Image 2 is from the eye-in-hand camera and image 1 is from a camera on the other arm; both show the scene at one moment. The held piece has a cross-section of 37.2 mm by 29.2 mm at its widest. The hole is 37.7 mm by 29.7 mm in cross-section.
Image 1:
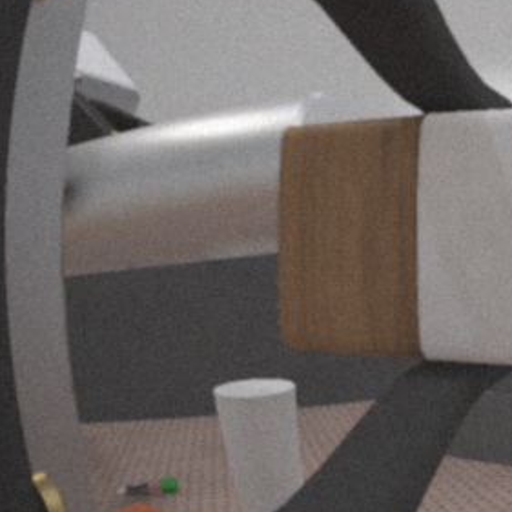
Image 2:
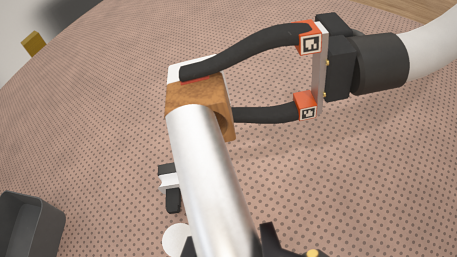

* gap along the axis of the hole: 0.006 m

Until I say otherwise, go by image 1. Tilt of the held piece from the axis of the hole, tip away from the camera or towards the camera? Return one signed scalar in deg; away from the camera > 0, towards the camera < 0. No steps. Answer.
10.2

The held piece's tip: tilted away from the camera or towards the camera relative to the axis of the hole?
away
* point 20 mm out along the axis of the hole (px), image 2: (203, 151)
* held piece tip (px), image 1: (330, 169)
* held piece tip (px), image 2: (188, 122)
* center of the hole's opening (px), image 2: (202, 128)
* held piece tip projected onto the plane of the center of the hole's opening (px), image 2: (188, 115)
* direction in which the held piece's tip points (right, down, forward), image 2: [-0.28, -0.77, 0.57]
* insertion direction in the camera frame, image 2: [-0.10, -0.77, 0.64]
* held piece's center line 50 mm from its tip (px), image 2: (206, 190)
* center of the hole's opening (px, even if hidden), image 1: (336, 236)
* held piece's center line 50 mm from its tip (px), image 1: (177, 192)
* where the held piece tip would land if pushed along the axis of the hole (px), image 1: (351, 167)

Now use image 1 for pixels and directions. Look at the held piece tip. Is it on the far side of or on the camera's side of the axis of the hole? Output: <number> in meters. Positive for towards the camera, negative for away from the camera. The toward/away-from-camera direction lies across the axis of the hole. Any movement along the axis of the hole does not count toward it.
-0.007
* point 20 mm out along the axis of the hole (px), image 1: (273, 236)
